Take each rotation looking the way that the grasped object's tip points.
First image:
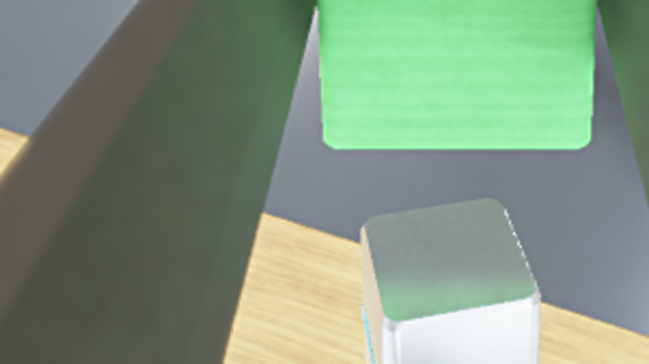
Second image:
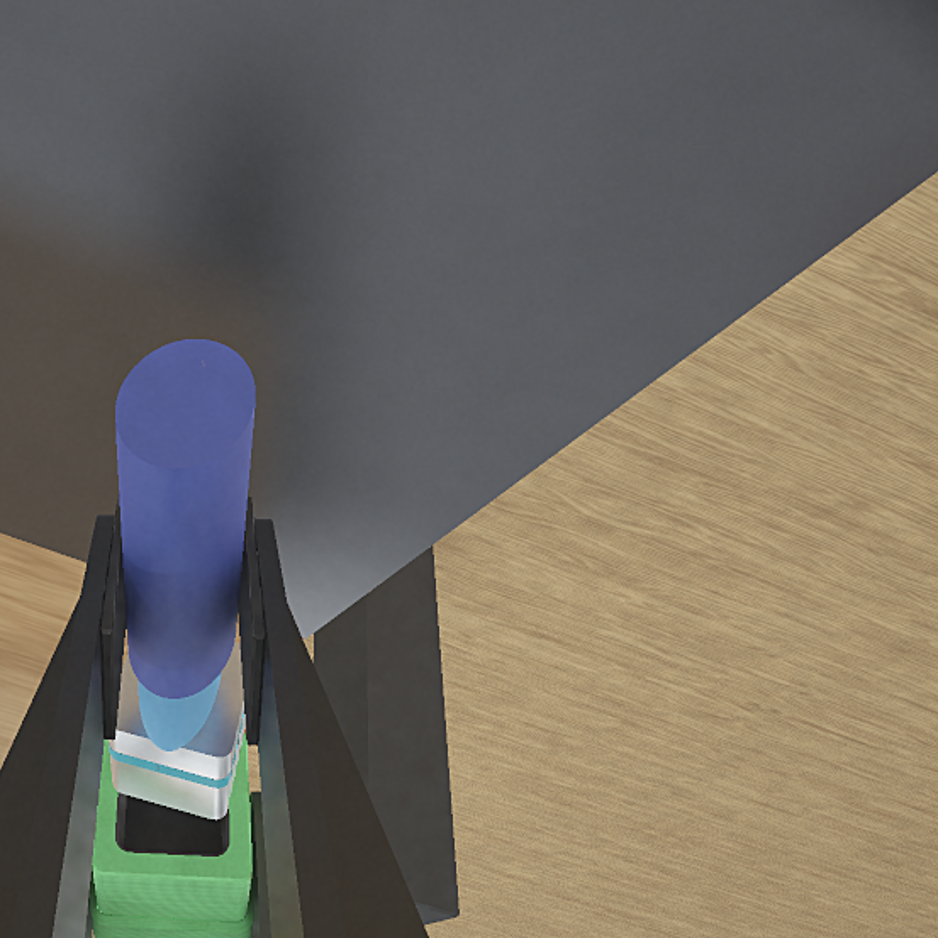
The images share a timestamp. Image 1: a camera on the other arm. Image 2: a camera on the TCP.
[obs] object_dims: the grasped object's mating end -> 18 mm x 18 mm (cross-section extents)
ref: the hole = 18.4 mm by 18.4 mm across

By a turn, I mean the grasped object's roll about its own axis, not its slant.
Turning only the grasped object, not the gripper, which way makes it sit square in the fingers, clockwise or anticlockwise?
anticlockwise

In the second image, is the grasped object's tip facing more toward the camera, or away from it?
away

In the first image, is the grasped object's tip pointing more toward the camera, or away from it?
toward
